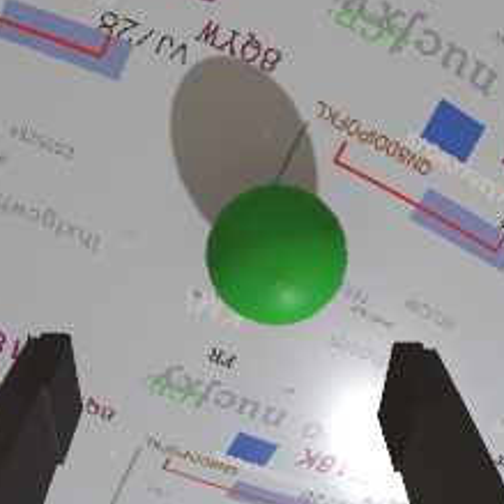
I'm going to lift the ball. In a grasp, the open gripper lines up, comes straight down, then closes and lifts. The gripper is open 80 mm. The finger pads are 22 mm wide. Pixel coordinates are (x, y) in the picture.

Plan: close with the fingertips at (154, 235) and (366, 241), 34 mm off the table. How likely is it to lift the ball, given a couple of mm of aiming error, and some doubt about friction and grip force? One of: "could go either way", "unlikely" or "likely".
likely
